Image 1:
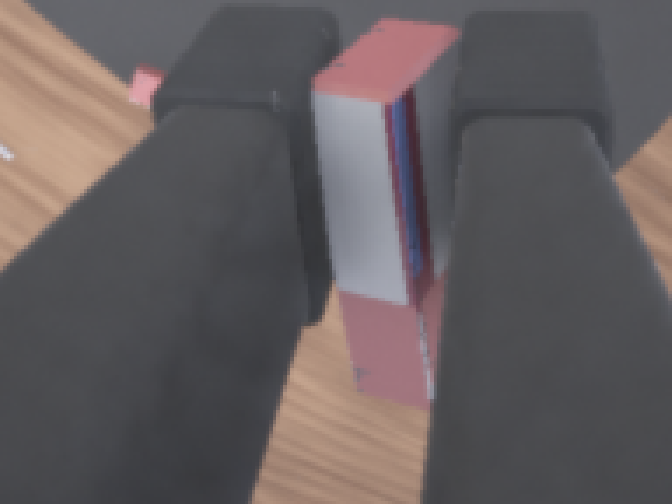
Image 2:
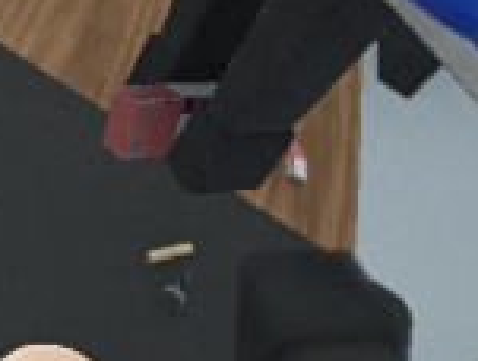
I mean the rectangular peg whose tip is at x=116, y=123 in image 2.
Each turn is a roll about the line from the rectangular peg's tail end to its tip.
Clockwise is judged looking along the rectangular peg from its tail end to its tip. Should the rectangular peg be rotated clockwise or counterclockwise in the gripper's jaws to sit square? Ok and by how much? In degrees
counterclockwise, 18°
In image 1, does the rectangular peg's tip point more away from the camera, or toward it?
away
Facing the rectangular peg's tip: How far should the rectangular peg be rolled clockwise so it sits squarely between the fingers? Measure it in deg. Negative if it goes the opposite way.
18
